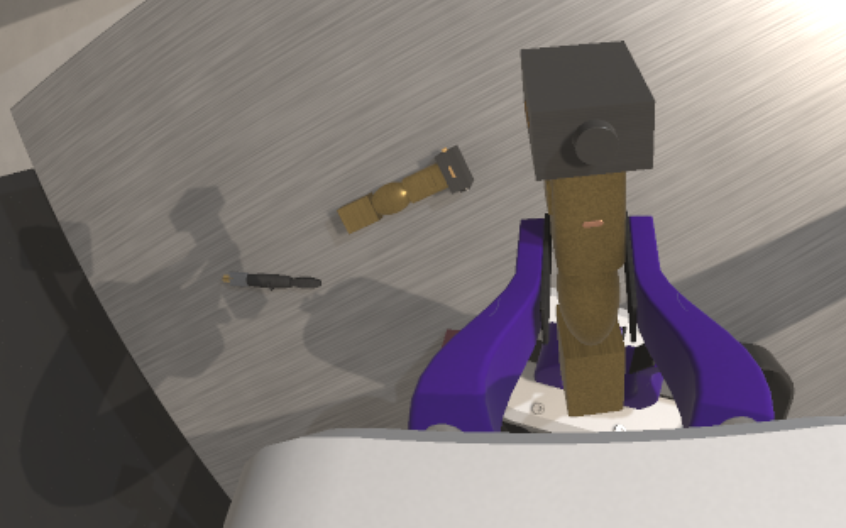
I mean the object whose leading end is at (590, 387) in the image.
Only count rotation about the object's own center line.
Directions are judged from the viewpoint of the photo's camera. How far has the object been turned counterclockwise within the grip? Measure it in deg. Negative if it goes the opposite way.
8.0
